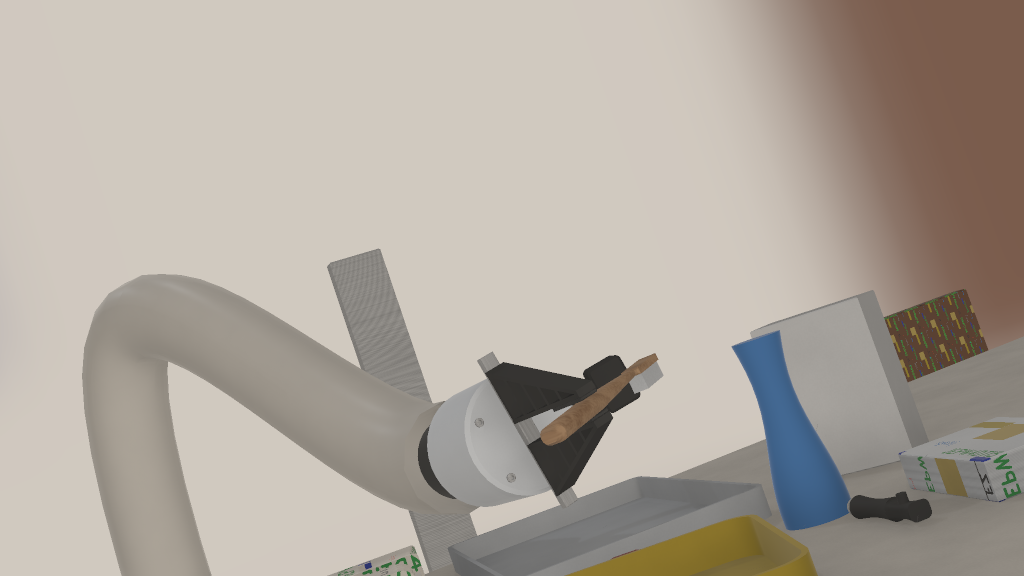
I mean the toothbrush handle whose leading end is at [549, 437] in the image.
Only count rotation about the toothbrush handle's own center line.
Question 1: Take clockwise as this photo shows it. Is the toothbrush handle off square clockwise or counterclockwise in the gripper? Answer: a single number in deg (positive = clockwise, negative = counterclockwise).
5
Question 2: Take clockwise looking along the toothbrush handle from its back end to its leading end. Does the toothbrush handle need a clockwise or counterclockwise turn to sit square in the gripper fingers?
Clockwise
